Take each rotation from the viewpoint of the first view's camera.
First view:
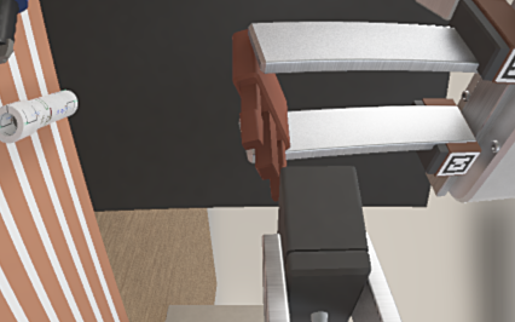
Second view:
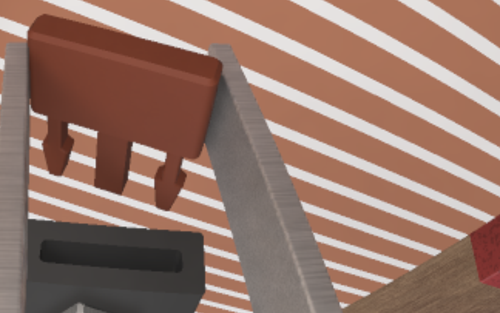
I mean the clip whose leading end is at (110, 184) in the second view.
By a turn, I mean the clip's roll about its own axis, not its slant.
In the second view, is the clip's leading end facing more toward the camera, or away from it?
Away
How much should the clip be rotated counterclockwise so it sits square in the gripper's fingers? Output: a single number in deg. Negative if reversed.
-24
